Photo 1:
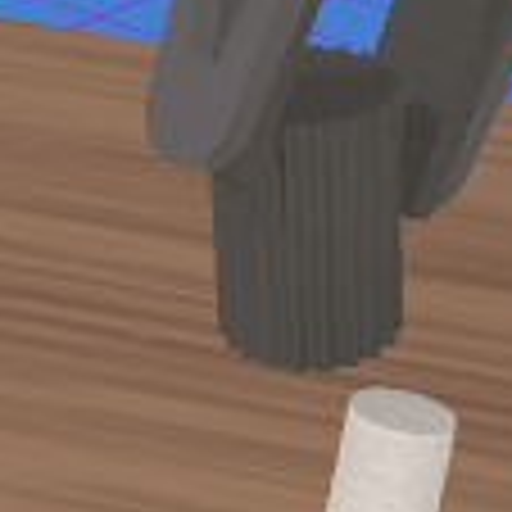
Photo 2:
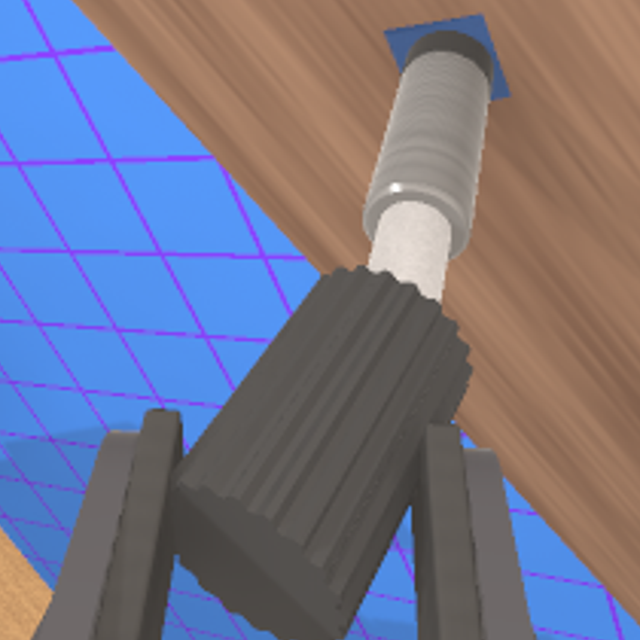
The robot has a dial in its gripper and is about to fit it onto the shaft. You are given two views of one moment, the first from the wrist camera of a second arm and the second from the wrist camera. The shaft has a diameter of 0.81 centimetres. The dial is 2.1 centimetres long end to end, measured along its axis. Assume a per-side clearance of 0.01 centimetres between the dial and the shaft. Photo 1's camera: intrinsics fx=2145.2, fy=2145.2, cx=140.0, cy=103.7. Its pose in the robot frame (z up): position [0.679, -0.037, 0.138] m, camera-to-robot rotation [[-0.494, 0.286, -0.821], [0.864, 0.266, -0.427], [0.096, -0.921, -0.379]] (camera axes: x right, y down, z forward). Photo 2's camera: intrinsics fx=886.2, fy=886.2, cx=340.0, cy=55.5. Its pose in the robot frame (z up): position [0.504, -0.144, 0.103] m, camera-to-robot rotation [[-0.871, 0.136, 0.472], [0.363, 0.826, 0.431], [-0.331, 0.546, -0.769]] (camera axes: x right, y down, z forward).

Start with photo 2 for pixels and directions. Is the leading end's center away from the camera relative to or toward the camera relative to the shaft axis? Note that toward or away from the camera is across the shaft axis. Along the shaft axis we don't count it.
toward
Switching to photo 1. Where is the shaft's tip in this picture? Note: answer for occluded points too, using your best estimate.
[403, 411]
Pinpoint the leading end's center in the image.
[310, 323]
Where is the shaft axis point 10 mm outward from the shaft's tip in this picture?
[429, 287]
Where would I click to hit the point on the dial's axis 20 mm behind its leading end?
[302, 94]
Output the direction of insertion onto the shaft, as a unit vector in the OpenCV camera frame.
[-0.16, 0.95, 0.27]
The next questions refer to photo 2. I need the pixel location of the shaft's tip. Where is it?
[378, 404]
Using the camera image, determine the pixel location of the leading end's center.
[388, 336]
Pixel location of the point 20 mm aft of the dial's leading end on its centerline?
[253, 556]
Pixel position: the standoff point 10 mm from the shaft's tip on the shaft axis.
[355, 509]
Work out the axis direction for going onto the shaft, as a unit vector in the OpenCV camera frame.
[0.21, -0.52, 0.82]
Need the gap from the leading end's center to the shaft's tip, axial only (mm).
2 mm
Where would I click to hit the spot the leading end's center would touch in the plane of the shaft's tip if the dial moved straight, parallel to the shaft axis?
[392, 316]
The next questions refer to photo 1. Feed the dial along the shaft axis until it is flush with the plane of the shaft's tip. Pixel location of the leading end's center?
[305, 348]
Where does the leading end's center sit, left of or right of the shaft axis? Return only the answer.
left
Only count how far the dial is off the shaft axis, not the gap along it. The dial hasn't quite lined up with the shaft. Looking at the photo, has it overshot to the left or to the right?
It has overshot to the left.
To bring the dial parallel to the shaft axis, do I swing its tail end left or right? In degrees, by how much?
right, 11°
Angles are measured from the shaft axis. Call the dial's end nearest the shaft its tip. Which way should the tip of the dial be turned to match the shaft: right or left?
Left
